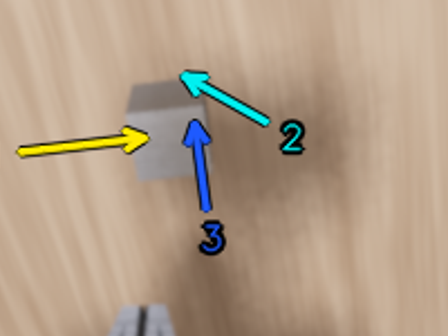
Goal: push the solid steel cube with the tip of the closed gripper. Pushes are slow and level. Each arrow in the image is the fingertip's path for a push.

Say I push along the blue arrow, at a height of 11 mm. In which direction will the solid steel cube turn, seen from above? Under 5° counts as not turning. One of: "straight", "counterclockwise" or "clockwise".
counterclockwise
